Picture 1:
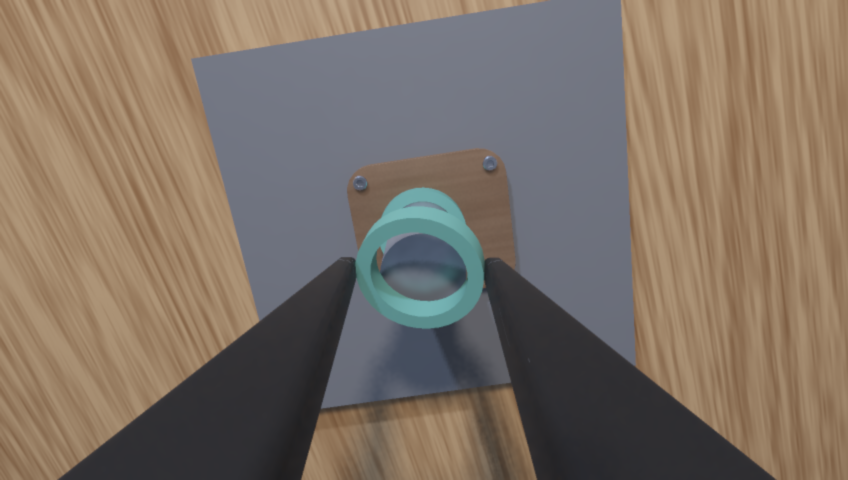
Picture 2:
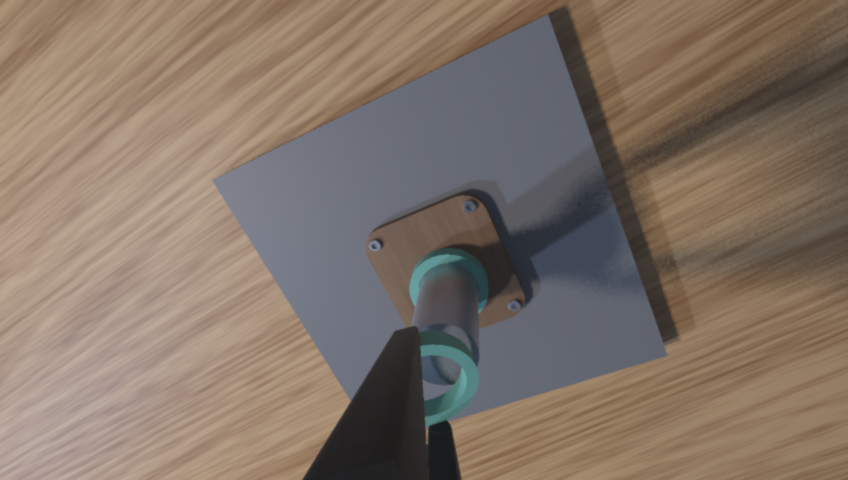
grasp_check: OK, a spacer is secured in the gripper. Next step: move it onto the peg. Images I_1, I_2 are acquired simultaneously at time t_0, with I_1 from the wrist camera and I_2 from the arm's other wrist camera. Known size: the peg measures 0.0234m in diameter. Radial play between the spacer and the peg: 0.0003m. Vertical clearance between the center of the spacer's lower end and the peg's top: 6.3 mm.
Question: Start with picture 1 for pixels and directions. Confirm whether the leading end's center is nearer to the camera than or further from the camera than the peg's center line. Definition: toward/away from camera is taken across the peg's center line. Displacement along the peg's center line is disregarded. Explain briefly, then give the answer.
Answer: Picture 1: leading end at (422, 262), peg at (423, 275)
Picture 2: leading end at (423, 371), peg at (442, 355)
Let g be the gap along the axis, d the offset away from picture 1's camera, and s the offset to the right in picture 1
s ≈ -0.1 mm
In picture 1 it looks -3.3 mm out along the axis: 0.33 g + 0.94 d = -3.3
In picture 2 it looks 5.5 mm out along the axis: 0.58 g - 0.29 d - 0.76 s = 5.5
Solving: g = 6.5 mm, d = -5.8 mm
Answer: nearer
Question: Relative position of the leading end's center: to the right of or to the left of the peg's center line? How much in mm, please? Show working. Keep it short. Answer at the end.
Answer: Leading end at (422, 262), peg at (423, 275)
Gap along the axis ≈ 6.3 mm
Pushed straight on, it lands at (422, 255)
Its miss has a component of 0.5 px to the left
Scale that way ≈ 3.73 px/mm
Offset = 0.5 / 3.73 = 0.1 mm
Answer: left, 0.1 mm
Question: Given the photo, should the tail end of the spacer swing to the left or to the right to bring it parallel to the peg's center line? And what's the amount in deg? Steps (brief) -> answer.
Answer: Leading end at (422, 262)
10 mm back along its center line: (416, 283)
If it were straight, that would be at (422, 275)
The difference has a component of 6.6 px to the left
At about 4.25 px/mm, that's 6.6 / 4.25 = 1.6 mm
Its tail end leans asin(1.6 / 10) = 9° that way, so its leading end points to the right
Answer: right, 9 deg
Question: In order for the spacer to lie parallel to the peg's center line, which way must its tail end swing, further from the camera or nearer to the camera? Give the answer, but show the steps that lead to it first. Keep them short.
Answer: Leading end at (422, 262)
10 mm back along its center line: (416, 283)
If it were straight, that would be at (422, 275)
The difference has a component of 8.7 px further from the camera
At about 4.01 px/mm, that's 8.7 / 4.01 = 2.2 mm
Its tail end leans asin(2.2 / 10) = 13° that way, so its leading end points nearer to the camera
Answer: nearer
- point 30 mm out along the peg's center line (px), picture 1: (423, 323)
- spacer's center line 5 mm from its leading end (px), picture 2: (426, 383)
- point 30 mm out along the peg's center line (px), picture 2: (435, 424)
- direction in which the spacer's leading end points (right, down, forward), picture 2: [-0.16, -0.45, 0.88]
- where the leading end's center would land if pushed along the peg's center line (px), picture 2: (425, 359)
